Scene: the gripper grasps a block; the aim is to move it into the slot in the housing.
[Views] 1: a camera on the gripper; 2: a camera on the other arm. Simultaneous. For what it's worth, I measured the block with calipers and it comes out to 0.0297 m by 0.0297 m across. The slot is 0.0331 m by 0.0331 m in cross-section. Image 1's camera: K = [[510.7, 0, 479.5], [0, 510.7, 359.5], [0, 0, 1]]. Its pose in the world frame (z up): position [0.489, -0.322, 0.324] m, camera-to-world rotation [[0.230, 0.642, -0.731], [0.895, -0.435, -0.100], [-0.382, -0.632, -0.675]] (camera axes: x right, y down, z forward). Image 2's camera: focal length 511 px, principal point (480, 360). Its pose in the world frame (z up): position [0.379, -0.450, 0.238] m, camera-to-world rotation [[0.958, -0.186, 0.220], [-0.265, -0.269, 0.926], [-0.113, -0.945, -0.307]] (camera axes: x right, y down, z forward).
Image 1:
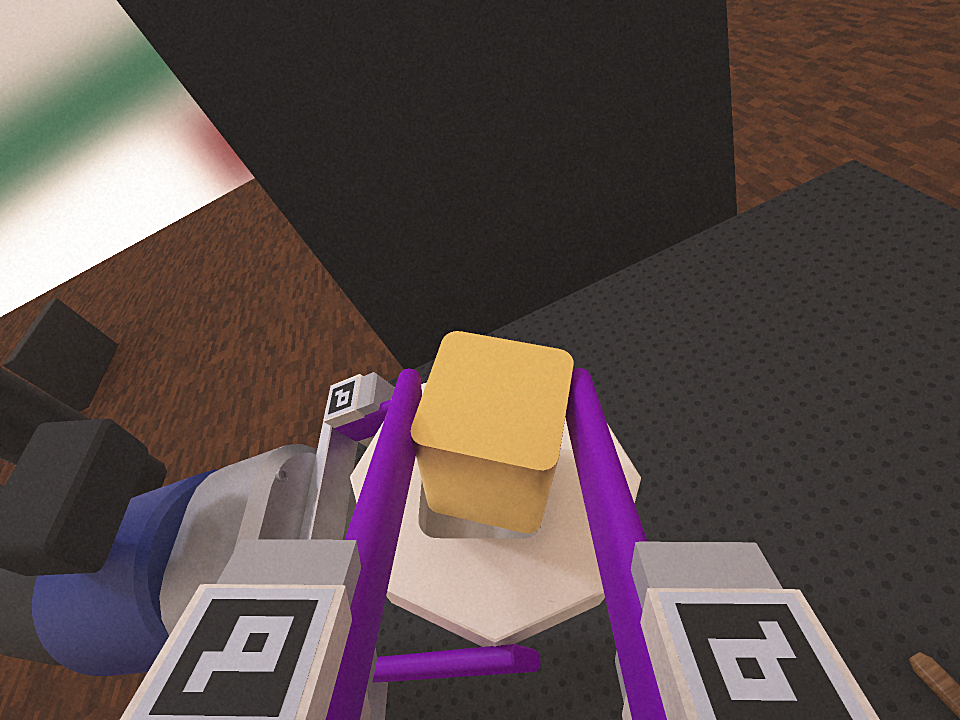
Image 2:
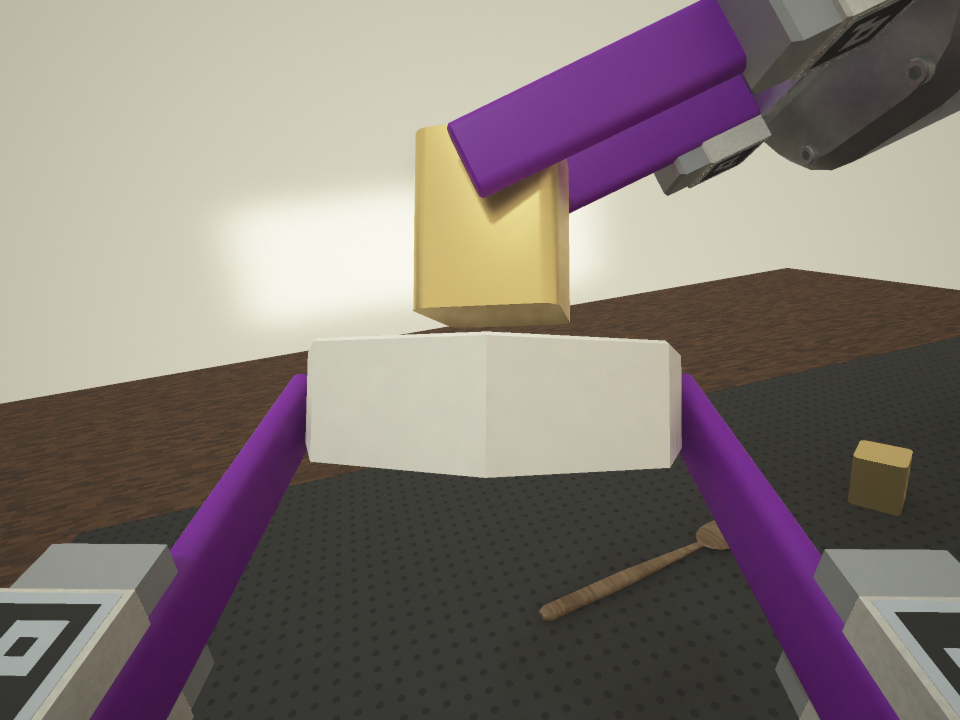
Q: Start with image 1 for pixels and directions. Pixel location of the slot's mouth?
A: (480, 478)
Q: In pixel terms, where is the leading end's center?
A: (493, 469)
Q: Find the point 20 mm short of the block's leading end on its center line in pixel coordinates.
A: (494, 433)
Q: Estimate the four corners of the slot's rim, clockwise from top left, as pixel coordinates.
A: (426, 426), (536, 426), (543, 538), (416, 538)
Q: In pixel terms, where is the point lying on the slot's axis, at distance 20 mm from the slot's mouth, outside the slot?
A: (478, 446)
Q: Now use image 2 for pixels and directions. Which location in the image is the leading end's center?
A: (497, 317)
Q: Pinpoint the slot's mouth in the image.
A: (494, 350)
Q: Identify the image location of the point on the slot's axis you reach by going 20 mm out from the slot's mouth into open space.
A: (495, 257)
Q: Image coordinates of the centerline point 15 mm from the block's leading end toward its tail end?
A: (497, 250)
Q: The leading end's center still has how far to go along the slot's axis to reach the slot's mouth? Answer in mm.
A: 7.5 mm
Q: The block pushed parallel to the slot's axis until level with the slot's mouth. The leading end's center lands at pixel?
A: (496, 351)
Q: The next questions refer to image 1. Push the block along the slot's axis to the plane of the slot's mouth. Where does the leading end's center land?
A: (493, 480)
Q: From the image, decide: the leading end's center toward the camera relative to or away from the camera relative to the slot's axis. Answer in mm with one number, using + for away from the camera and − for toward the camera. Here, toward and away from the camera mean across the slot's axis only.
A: -0.6
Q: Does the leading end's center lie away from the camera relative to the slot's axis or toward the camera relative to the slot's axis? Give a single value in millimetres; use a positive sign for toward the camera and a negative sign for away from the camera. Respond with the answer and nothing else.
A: 0.6
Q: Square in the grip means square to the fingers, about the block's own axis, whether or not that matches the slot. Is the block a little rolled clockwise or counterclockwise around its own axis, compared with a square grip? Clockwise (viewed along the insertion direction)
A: clockwise
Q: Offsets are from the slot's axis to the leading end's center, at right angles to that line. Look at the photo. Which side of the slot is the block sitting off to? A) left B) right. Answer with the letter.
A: B
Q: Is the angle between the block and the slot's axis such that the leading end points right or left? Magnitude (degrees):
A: 1° left
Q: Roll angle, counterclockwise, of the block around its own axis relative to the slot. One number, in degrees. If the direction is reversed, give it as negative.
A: -13
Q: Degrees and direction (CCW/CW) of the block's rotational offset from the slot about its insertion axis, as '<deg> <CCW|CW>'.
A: 13 CW
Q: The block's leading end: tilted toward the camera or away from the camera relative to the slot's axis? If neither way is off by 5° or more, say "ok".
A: ok
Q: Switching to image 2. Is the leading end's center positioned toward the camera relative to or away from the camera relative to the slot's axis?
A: away
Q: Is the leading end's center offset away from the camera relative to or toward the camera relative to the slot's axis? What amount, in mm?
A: 3.5 mm away
